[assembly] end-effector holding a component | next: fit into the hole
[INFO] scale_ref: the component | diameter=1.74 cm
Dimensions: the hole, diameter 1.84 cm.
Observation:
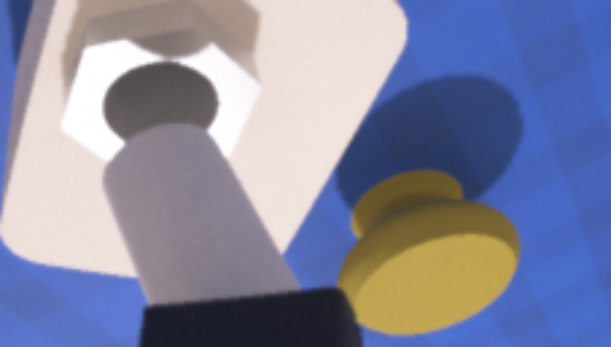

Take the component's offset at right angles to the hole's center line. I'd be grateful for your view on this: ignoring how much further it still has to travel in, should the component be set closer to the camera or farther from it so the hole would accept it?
farther
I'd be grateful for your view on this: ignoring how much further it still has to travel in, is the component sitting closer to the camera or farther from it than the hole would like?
closer
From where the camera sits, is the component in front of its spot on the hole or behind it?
in front
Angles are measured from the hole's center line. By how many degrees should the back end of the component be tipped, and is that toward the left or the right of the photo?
14°, toward the left.
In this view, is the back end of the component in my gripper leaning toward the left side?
No
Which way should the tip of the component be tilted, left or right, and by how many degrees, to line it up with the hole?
Right, 14 degrees
